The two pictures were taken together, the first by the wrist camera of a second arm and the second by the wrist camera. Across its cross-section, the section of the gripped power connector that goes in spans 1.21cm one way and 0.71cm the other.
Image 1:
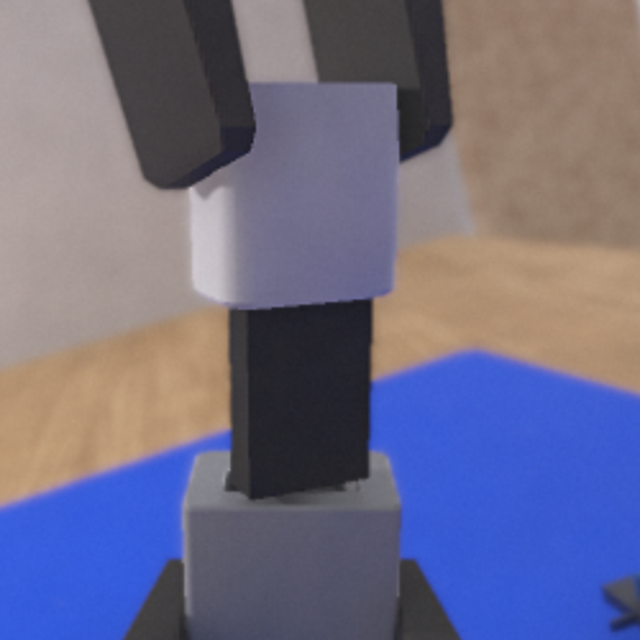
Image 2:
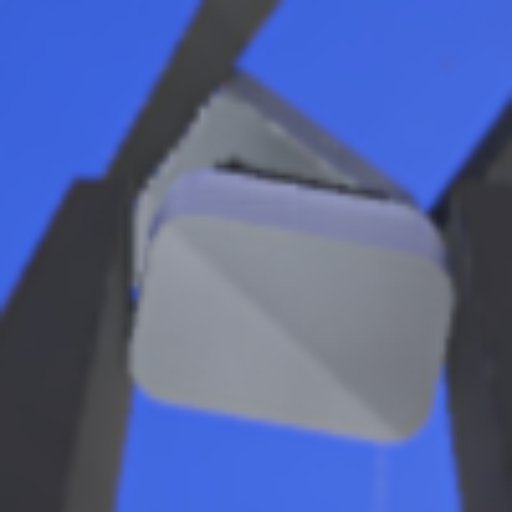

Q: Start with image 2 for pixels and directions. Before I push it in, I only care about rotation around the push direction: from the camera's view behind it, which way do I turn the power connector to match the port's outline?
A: Clockwise

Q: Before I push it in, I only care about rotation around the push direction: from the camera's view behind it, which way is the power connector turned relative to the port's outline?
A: Counterclockwise

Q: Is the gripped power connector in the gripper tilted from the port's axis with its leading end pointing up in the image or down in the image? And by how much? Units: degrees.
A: 0°

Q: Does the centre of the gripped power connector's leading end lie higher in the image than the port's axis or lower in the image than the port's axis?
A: Higher

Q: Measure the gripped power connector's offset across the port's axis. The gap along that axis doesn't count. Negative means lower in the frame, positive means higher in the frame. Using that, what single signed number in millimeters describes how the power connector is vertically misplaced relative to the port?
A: +2.1 mm
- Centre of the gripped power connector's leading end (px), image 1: (294, 477)
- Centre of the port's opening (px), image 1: (291, 476)
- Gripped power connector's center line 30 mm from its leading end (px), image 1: (294, 144)
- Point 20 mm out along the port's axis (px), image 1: (291, 268)
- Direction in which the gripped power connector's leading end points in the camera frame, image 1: [0.00, 0.95, 0.30]
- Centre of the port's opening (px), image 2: (273, 256)
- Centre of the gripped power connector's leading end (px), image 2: (292, 227)
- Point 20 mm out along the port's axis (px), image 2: (269, 311)
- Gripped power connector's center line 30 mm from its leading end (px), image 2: (291, 310)
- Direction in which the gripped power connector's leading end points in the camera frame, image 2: [-0.02, 0.03, 1.00]
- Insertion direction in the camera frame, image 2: [-0.02, 0.03, 1.00]
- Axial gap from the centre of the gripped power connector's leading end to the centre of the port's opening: 0.8 mm
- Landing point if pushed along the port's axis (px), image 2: (292, 226)
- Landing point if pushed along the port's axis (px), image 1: (294, 486)

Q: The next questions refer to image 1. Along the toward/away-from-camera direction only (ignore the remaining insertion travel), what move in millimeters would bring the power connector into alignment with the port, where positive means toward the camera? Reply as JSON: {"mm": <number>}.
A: {"mm": -2.5}

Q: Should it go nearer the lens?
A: No
